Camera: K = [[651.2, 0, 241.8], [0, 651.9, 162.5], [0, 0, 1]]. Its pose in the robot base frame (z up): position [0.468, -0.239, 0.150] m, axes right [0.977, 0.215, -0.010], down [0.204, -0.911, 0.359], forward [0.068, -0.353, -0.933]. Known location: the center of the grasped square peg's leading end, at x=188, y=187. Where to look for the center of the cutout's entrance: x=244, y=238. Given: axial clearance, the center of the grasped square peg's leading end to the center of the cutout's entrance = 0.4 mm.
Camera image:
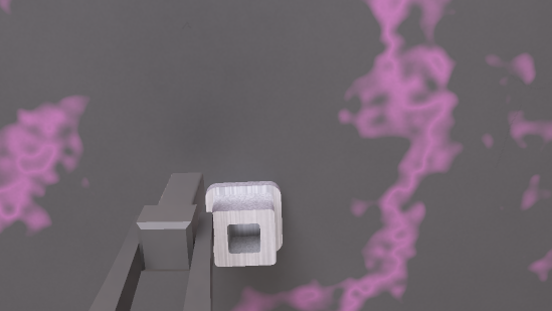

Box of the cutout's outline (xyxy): [226, 223, 261, 253]
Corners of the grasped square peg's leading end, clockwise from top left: x=171, y=172, x=203, y=172, x=205, y=202, x=173, y=202
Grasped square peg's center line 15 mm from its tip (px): x=177, y=215
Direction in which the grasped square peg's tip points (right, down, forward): [0.07, -0.36, 0.93]
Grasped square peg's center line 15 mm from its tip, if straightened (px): x=182, y=216
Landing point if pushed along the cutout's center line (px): x=188, y=186
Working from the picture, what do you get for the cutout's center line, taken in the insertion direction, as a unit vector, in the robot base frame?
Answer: [0.00, 0.00, -1.00]
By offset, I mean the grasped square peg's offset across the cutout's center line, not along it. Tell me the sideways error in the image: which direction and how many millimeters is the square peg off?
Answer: Left, 14 mm
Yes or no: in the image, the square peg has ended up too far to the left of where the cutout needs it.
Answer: Yes
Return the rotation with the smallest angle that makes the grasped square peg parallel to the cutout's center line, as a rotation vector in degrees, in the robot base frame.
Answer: [-1, 3, 0]
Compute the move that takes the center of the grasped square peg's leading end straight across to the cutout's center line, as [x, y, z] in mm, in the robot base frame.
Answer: [15.3, -10.2, 0.0]
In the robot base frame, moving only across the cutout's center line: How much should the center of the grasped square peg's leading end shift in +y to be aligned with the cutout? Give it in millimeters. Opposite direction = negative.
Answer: -10
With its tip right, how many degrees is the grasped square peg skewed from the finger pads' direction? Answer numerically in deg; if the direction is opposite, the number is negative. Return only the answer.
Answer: 3
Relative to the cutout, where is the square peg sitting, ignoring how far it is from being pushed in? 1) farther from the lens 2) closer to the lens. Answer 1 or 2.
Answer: 2
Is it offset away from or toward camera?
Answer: Toward
